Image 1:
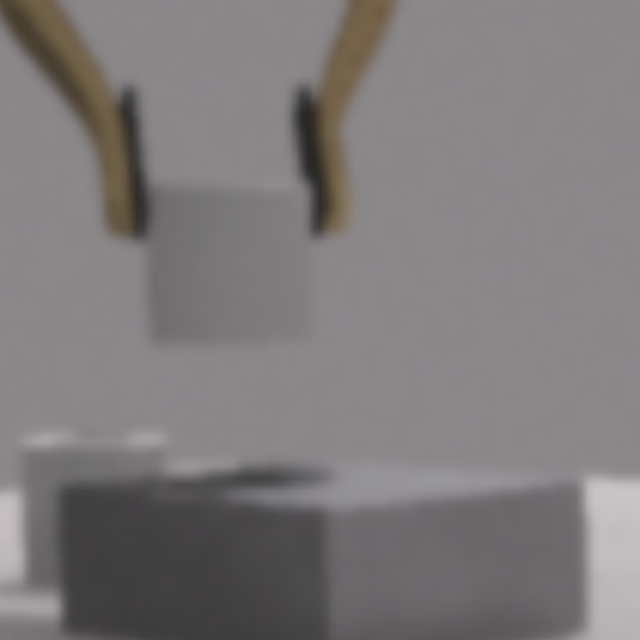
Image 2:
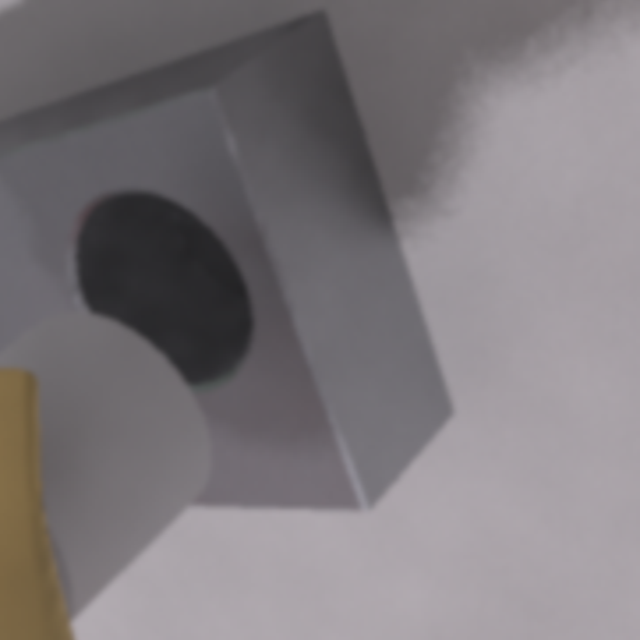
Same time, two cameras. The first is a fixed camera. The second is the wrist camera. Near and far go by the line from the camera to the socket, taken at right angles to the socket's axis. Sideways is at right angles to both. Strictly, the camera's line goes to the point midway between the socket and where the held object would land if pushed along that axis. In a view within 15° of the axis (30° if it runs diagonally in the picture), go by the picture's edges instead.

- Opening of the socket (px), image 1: [244, 480]
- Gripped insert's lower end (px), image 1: [231, 339]
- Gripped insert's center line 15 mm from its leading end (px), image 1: [229, 254]
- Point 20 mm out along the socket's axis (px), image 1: [241, 365]
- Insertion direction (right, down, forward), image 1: [0.01, 0.99, 0.10]
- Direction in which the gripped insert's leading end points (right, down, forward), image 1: [0.01, 0.99, 0.10]
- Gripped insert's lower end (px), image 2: [111, 417]
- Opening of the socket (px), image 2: [155, 295]
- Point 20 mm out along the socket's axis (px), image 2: [66, 369]
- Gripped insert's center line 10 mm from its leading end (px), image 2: [61, 460]
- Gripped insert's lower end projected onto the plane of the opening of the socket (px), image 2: [218, 323]
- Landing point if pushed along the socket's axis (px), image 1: [234, 475]

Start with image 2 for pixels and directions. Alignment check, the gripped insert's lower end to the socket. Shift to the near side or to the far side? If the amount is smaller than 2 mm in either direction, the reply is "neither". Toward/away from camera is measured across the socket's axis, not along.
Far side

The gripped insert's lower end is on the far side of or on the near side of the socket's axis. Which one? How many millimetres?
Near side, 5.8 mm

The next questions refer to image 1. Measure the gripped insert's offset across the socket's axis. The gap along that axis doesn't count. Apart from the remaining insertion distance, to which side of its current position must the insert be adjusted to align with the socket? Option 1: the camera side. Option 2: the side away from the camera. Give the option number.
1

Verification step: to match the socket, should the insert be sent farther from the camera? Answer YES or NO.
NO
